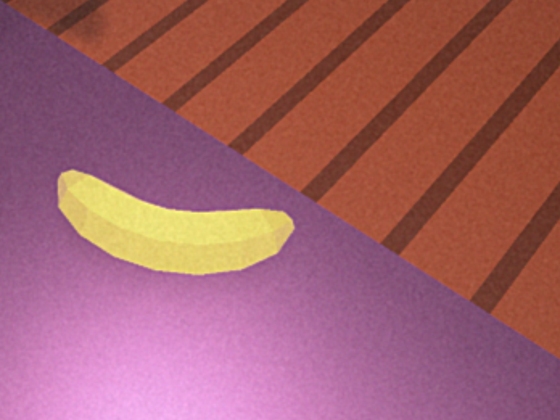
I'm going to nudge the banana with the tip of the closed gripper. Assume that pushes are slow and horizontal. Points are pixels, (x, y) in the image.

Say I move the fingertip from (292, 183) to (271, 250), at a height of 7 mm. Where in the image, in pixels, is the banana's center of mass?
(165, 228)

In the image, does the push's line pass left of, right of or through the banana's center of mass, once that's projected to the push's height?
Right of it

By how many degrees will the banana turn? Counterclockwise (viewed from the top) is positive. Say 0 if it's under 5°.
-19
